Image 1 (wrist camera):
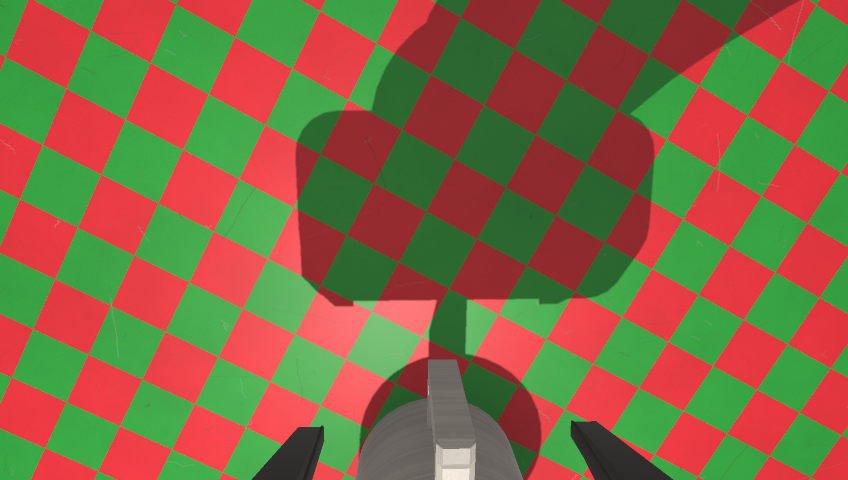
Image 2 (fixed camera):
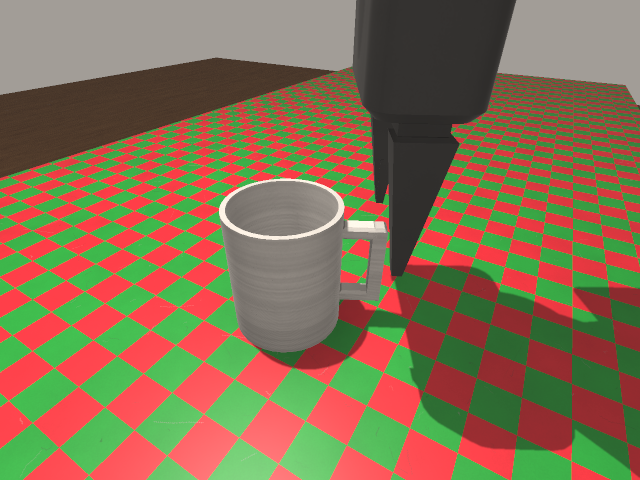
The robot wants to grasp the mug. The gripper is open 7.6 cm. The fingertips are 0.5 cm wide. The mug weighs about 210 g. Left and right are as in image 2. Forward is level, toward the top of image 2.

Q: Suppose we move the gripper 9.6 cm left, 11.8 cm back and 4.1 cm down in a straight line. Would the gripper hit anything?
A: Yes.
